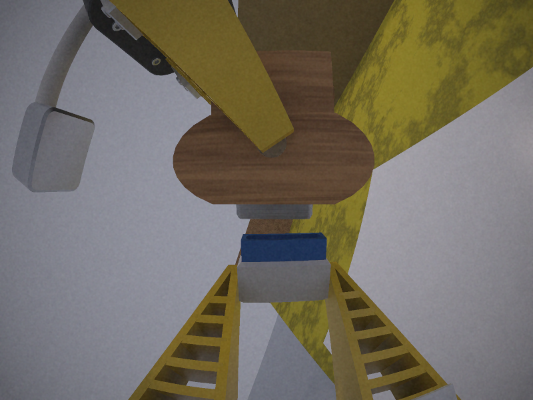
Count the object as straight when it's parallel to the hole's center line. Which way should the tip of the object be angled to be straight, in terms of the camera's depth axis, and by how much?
Toward the camera, 5°
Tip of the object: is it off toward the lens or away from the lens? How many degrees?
Away from the lens, 5°
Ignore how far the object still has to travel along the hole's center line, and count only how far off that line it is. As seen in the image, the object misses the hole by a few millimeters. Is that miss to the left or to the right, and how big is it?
To the left, 3.1 mm
